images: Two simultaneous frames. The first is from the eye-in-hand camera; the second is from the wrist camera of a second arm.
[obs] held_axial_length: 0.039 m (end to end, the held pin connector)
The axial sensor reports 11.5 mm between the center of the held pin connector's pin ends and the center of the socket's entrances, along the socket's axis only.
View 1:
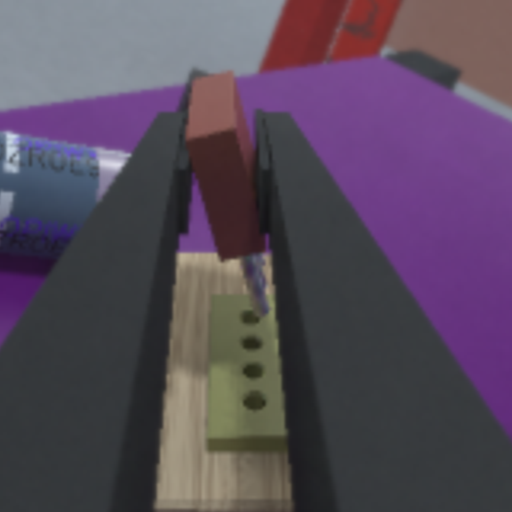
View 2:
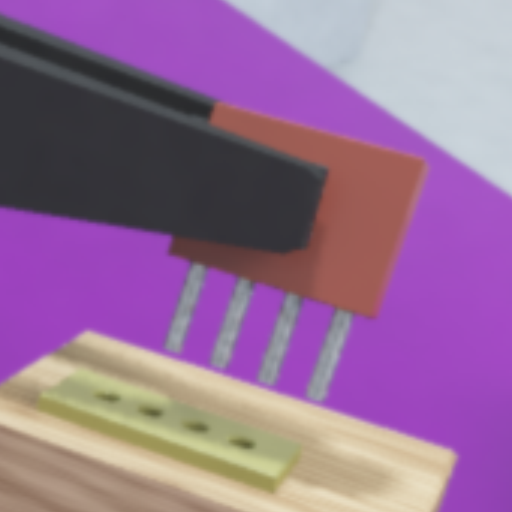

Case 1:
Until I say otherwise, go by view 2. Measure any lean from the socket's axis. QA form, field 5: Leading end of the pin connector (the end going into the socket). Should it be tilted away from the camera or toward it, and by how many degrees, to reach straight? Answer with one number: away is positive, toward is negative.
15°

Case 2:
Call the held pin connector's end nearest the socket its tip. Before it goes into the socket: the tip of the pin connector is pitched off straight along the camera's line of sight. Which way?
Toward the lens

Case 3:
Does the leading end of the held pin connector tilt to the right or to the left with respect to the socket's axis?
Left

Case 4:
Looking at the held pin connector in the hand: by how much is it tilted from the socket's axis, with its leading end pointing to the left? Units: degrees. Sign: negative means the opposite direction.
4

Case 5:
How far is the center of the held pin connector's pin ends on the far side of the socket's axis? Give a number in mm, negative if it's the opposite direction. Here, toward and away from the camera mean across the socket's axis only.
-3.6
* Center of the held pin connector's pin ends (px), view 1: [259, 275]
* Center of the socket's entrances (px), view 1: [252, 355]
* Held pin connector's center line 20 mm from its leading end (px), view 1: [235, 188]
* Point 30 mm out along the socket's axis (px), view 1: [255, 217]
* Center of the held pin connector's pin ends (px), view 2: [241, 374]
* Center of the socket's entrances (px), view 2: [172, 418]
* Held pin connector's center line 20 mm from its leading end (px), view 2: [282, 253]
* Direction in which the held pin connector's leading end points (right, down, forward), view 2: [-0.30, 0.94, 0.14]
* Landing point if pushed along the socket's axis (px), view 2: [223, 439]
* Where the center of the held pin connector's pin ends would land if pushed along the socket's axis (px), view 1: [257, 324]
